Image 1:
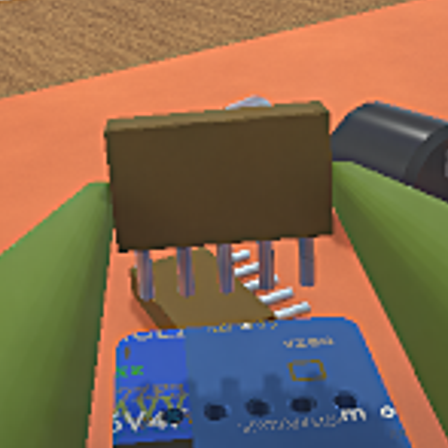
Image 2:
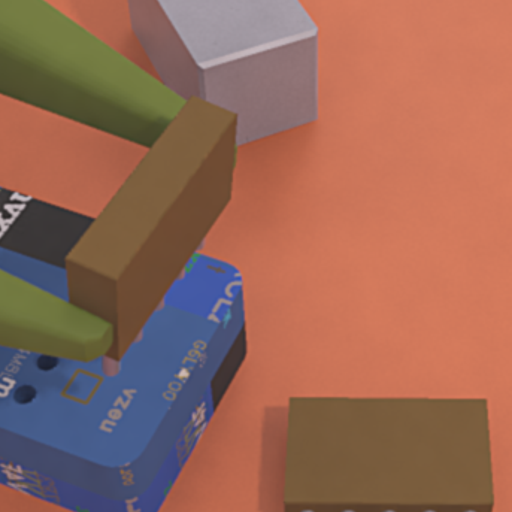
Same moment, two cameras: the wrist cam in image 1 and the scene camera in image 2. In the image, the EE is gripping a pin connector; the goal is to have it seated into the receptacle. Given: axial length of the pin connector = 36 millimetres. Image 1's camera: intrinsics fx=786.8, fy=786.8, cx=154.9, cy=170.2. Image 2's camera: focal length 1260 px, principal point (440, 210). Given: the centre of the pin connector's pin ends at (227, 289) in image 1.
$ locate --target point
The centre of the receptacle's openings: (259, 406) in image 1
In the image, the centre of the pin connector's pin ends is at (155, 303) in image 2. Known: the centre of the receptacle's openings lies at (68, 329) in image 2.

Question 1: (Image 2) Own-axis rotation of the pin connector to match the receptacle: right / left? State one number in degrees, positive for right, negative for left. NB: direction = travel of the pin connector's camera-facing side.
1
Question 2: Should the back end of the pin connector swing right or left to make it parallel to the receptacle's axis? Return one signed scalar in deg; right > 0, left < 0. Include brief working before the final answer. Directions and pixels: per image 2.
Leading end at (155, 303)
30 mm back along its center line: (156, 203)
If it were straight, that would be at (138, 197)
The difference has a component of 16.0 px right
At about 6.04 px/mm, that's 16.0 / 6.04 = 2.6 mm
Its back end leans asin(2.6 / 30) = 5° that way, so its leading end points left
So: -5
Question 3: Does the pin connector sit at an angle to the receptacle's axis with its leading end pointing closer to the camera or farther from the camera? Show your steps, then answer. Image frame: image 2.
Leading end at (155, 303)
30 mm back along its center line: (156, 203)
If it were straight, that would be at (138, 197)
The difference has a component of 8.6 px closer to the camera
At about 4.39 px/mm, that's 8.6 / 4.39 = 2.0 mm
Its back end leans asin(2.0 / 30) = 4° that way, so its leading end points farther from the camera
So: Farther
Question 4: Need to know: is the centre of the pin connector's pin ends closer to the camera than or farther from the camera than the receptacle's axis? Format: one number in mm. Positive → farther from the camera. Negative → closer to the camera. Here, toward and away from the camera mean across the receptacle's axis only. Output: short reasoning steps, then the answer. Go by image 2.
Image 2: leading end at (155, 303), receptacle at (68, 329)
Image 1: leading end at (227, 289), receptacle at (259, 406)
Let g be the gap along the axis, d the offset away from image 2's camera, and s the offset to the right in image 2
s ≈ 16.7 mm
In image 2 it looks 0.5 mm out along the axis: 0.61 g + 0.79 d - 0.04 s = 0.5
In image 1 it looks 22.4 mm out along the axis: 0.75 g - 0.46 d + 0.46 s = 22.4
Solving: g = 13.9 mm, d = -9.3 mm
So: -9.3
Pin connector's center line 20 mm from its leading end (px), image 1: (220, 195)
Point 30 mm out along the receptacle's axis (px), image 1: (253, 267)
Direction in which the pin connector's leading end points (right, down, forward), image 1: [0.09, 0.95, 0.30]
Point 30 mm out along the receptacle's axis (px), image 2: (43, 230)
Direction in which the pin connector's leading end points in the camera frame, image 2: [-0.18, 0.62, 0.76]
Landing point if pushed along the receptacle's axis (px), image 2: (162, 346)
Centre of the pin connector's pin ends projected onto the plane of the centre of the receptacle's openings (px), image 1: (230, 346)
